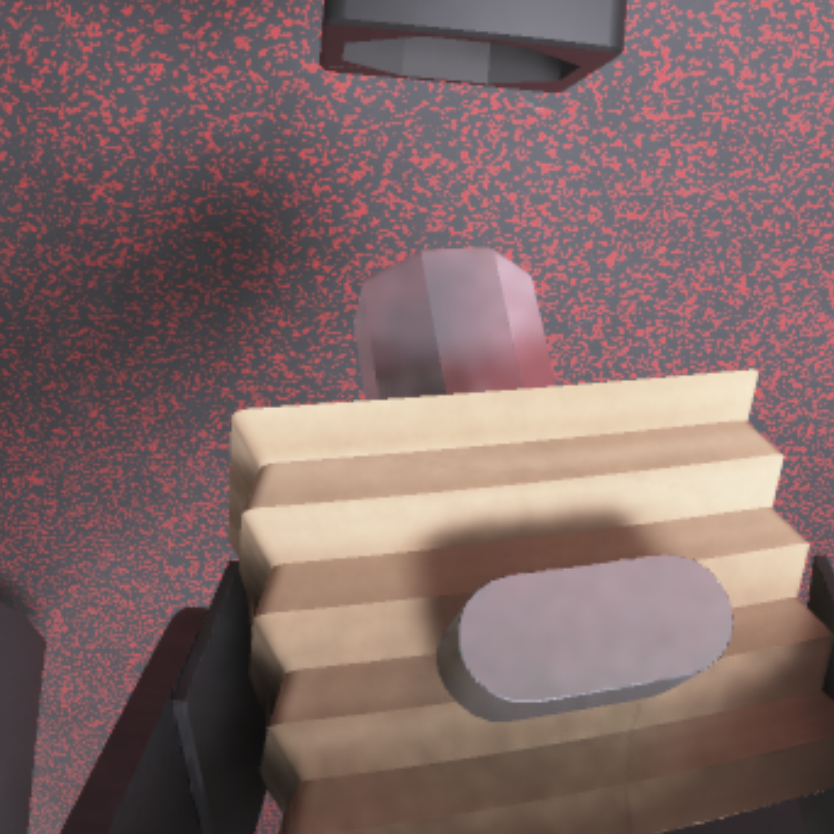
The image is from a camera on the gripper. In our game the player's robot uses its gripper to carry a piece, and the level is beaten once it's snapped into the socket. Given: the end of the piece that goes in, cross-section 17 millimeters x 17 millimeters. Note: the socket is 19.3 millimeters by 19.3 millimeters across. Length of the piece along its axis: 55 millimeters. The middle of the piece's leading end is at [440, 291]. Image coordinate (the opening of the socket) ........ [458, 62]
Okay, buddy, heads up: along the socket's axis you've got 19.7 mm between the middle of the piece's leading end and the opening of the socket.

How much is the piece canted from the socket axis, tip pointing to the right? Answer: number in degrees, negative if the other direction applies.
-13
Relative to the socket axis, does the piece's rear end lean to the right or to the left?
right
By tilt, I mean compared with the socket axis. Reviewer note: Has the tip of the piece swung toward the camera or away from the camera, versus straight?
The tip has swung 31° away from the camera.
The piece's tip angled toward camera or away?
away
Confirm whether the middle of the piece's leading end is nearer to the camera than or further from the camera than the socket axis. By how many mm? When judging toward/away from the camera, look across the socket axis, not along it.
further, 19.7 mm
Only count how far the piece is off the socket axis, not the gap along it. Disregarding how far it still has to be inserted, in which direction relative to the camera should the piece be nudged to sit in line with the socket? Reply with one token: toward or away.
toward
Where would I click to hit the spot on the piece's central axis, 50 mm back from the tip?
[539, 797]
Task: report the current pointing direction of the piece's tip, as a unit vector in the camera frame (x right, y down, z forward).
[-0.19, -0.86, 0.47]
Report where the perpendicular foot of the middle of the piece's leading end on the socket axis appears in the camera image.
[440, 296]
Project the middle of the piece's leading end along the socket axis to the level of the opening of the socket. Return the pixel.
[455, 96]
